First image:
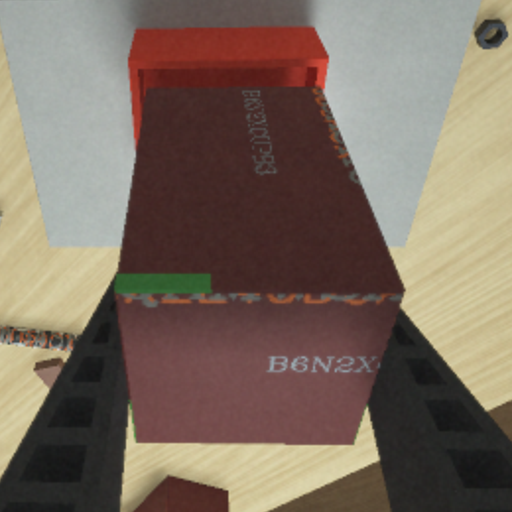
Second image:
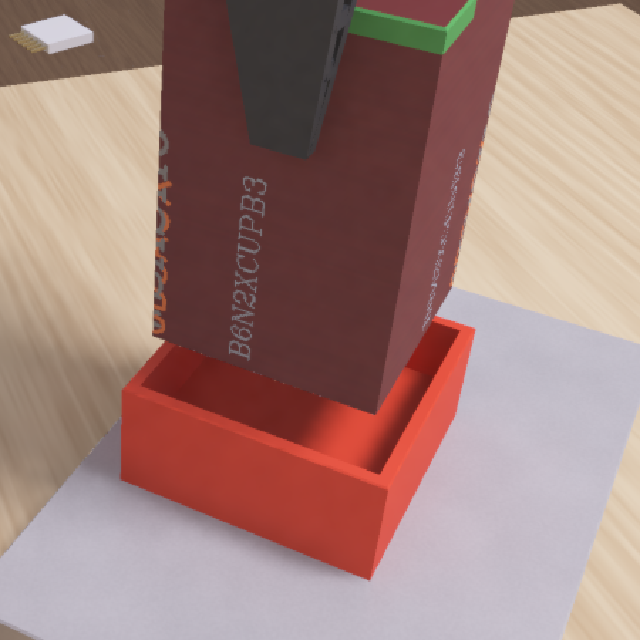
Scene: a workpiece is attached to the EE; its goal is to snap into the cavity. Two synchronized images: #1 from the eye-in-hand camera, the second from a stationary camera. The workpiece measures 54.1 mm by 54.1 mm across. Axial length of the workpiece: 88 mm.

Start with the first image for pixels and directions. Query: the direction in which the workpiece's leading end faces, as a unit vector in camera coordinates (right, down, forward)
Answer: [0.03, -0.62, 0.78]
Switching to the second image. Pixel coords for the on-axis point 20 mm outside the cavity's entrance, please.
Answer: (315, 289)
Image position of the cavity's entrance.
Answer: (306, 356)
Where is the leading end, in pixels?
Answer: (307, 312)
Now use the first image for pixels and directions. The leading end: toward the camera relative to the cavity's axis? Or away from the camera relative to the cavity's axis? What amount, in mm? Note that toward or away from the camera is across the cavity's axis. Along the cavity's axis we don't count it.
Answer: Toward, 1.5 mm
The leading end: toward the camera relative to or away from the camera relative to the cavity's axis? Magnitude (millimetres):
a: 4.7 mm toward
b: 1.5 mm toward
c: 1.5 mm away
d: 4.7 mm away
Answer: b
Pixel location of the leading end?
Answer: (230, 159)
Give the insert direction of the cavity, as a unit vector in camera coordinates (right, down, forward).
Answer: [0.03, -0.62, 0.79]
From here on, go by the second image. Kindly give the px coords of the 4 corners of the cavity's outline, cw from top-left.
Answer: (246, 261), (460, 330), (379, 475), (139, 385)
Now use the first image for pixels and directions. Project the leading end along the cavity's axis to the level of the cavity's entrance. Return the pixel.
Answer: (228, 142)
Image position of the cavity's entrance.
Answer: (224, 146)
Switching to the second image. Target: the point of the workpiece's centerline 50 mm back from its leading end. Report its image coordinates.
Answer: (331, 124)
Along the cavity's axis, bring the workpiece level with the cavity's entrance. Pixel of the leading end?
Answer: (301, 352)
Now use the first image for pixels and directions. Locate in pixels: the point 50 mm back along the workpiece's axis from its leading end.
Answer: (239, 259)
